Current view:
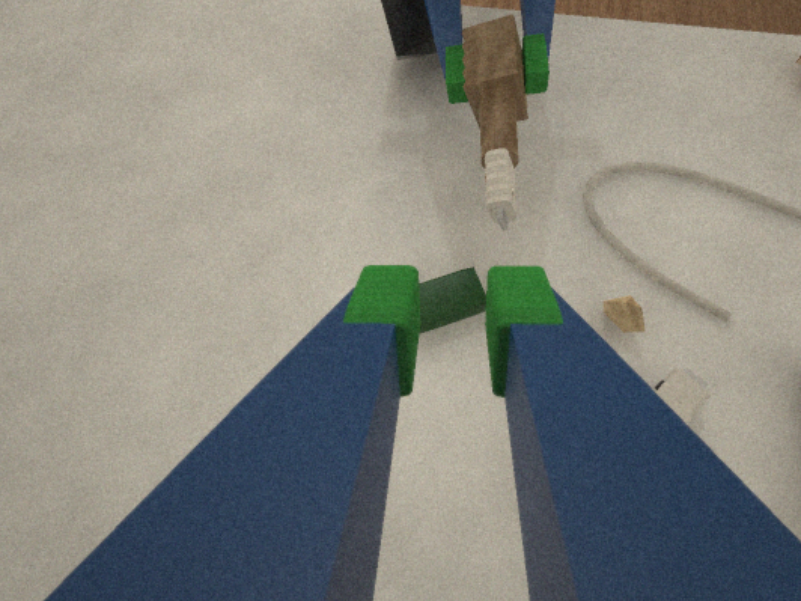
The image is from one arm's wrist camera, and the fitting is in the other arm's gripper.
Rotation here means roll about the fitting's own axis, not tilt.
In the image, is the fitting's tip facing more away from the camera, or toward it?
toward

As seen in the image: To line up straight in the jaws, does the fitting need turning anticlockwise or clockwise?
clockwise
